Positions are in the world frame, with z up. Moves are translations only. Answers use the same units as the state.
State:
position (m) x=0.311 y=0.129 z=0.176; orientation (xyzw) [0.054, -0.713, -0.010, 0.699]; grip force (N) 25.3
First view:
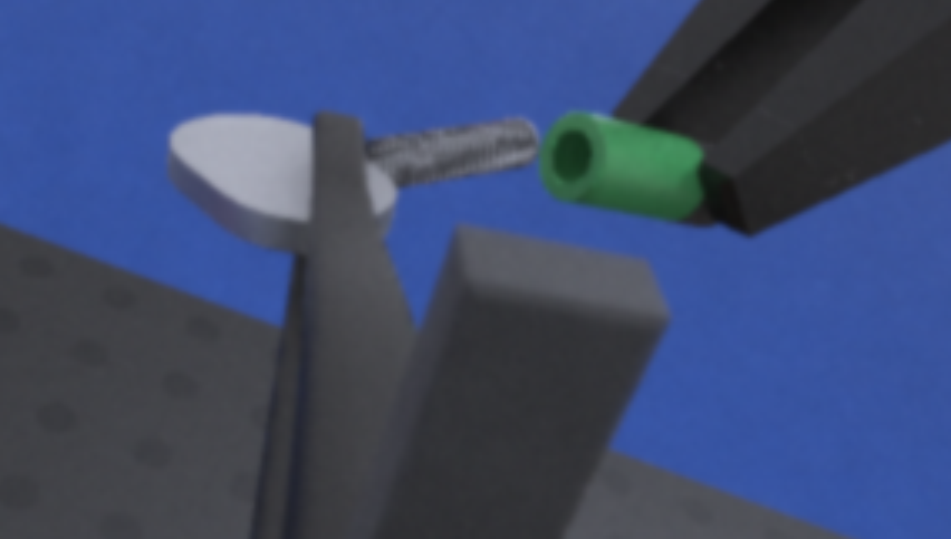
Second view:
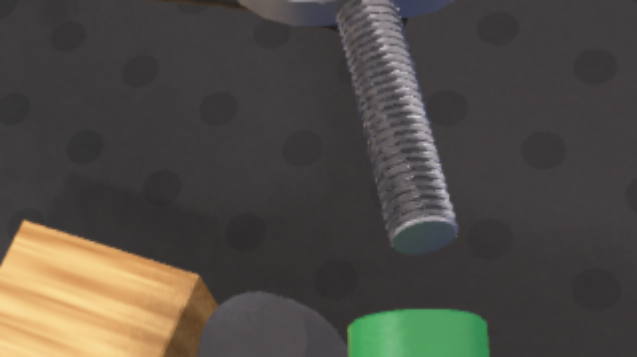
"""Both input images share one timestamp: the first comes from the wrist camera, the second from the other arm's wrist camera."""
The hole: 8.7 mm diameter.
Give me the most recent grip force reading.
25.3 N
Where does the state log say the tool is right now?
x=0.311 y=0.129 z=0.176
